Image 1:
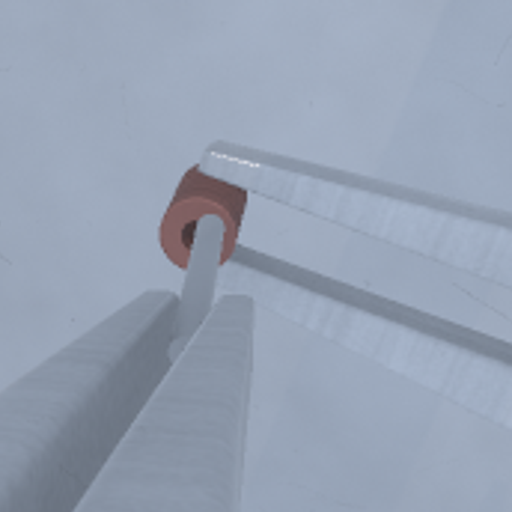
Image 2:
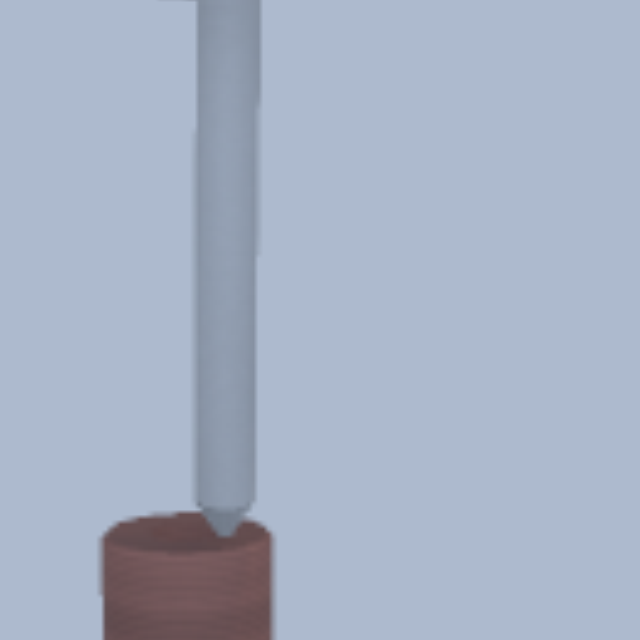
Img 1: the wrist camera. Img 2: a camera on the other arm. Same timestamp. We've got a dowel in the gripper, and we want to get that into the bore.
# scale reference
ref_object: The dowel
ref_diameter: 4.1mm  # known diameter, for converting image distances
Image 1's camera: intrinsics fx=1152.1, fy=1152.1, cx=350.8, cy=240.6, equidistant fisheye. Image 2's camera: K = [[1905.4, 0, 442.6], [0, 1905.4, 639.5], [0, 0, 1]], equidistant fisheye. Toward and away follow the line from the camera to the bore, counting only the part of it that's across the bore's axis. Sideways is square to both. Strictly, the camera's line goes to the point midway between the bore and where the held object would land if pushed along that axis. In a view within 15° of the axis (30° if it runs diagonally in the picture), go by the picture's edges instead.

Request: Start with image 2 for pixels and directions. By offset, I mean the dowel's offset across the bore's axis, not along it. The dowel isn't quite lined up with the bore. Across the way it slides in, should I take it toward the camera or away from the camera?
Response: away
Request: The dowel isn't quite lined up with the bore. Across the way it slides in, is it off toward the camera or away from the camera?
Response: toward
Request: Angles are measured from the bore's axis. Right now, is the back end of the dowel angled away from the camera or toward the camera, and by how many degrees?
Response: Toward the camera, 2 degrees
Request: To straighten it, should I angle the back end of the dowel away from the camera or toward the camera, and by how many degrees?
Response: Away from the camera, 2 degrees
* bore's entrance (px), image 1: [197, 236]
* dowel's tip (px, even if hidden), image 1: [211, 222]
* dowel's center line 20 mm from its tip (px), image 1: [203, 267]
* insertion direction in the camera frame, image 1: [-0.01, -0.31, 0.95]
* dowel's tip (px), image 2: [224, 535]
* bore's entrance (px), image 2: [186, 532]
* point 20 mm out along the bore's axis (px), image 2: [183, 241]
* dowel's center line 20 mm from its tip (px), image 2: [226, 242]
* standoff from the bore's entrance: 0.2 mm
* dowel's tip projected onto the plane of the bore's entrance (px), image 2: [224, 538]
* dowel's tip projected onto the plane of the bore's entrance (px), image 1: [211, 222]
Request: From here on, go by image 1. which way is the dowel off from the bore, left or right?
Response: right
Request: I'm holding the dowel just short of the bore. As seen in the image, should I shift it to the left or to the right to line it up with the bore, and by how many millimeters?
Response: To the left, 1.3 mm
